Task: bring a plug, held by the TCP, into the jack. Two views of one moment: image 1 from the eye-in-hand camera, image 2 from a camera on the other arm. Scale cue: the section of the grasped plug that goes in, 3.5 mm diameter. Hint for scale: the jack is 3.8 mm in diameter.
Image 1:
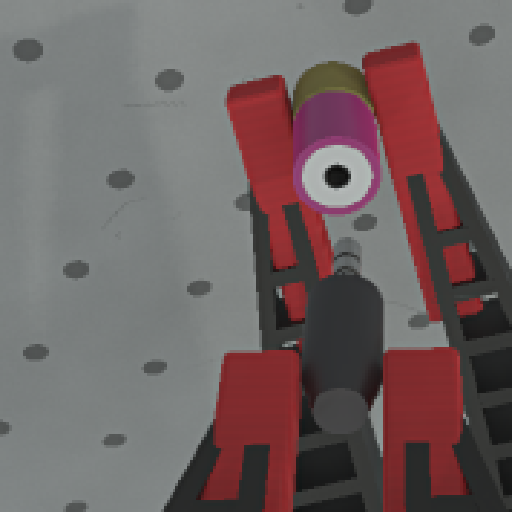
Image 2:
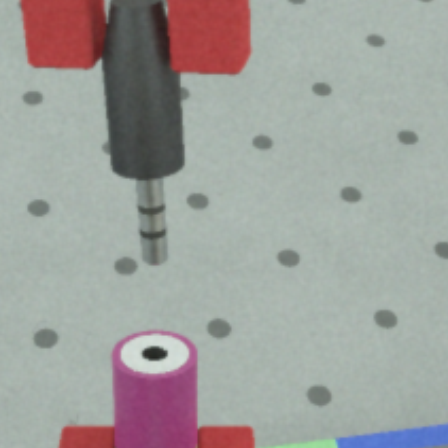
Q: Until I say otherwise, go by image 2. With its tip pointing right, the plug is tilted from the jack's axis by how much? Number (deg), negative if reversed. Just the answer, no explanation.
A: 3
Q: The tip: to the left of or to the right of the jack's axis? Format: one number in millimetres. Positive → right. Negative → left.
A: 0
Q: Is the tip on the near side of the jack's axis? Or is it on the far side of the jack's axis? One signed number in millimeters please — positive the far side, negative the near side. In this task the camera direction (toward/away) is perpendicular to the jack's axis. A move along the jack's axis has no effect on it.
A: -2
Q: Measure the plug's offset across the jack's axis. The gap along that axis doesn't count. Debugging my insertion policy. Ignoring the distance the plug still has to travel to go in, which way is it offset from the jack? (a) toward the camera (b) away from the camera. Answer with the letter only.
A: a
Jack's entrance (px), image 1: (337, 176)
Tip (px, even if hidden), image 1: (347, 247)
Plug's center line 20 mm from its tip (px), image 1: (343, 333)
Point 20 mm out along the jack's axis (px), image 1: (341, 249)
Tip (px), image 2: (155, 261)
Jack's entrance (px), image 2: (154, 353)
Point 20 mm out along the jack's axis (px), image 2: (152, 226)
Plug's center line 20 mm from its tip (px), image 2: (144, 119)
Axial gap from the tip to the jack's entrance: 16 mm
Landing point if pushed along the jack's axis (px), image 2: (156, 362)
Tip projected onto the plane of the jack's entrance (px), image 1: (343, 189)
